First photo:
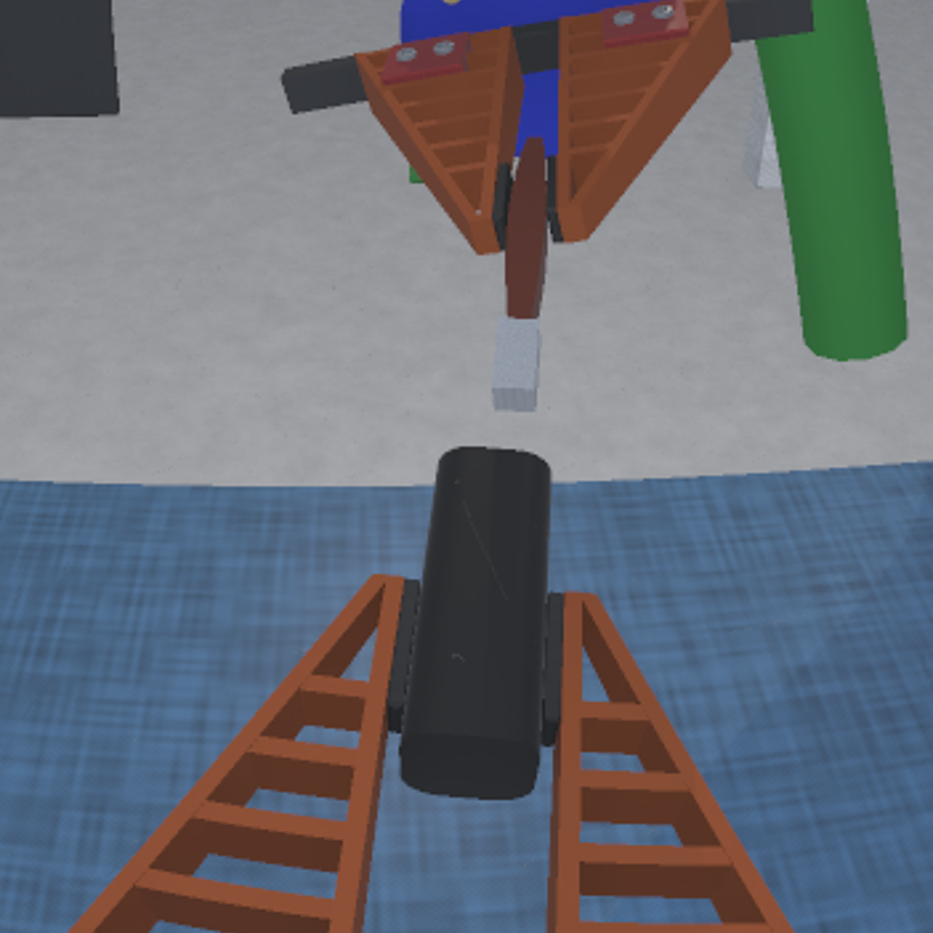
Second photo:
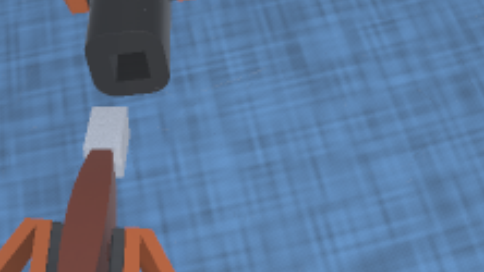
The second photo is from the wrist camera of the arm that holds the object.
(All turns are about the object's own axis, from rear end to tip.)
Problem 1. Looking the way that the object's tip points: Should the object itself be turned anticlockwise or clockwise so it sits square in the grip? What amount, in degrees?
clockwise, 10°
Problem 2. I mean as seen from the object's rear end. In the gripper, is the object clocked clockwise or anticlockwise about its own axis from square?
anticlockwise
